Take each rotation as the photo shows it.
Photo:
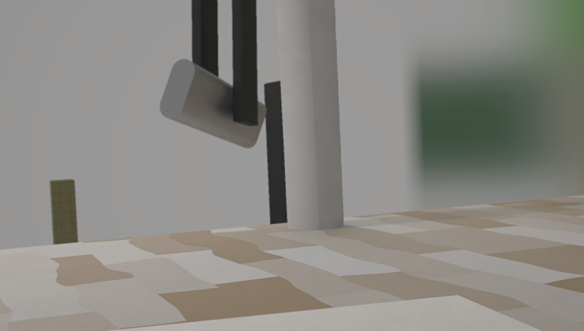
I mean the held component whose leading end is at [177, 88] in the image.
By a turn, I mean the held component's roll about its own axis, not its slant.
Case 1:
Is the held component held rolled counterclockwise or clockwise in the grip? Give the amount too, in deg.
Clockwise, 19°
